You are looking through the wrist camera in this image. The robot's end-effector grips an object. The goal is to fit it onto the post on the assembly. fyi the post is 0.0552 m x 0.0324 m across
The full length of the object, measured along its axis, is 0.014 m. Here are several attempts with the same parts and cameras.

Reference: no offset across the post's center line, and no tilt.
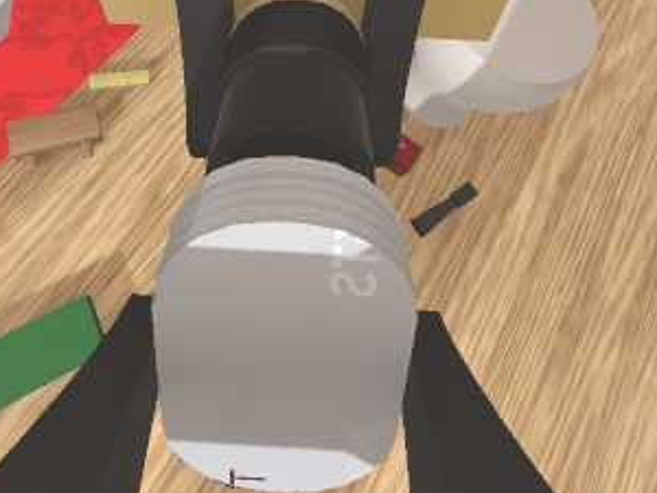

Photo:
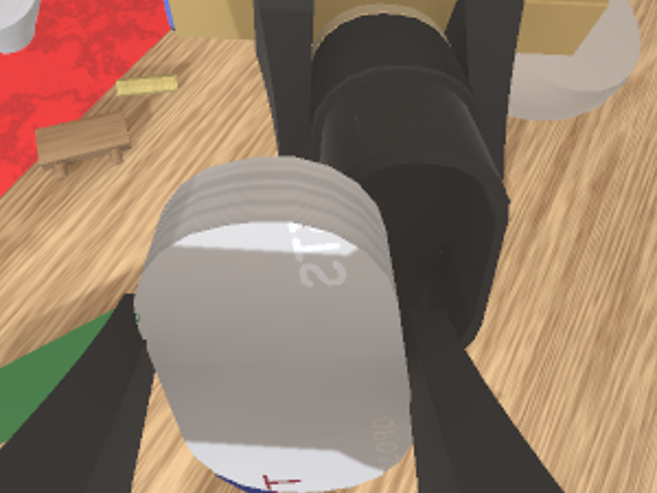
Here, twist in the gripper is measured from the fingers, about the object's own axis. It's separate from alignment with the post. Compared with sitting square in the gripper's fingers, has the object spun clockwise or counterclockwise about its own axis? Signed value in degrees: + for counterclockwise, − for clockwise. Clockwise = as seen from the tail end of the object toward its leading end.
12
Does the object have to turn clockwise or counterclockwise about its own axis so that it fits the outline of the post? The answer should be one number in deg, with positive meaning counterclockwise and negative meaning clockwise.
-12
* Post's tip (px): (407, 270)
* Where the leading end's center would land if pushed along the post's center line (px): (286, 263)

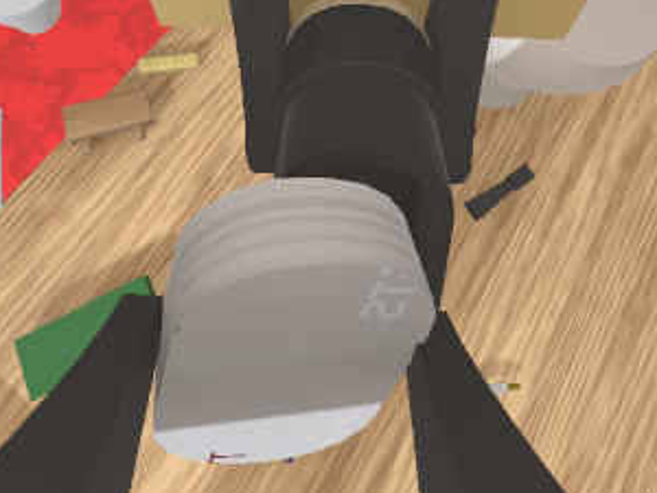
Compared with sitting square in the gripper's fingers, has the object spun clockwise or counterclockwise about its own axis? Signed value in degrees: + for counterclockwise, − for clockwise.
-11
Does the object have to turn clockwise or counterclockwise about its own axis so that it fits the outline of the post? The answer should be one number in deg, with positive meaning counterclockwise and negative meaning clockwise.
13
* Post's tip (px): (357, 265)
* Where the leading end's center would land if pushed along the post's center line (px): (281, 251)
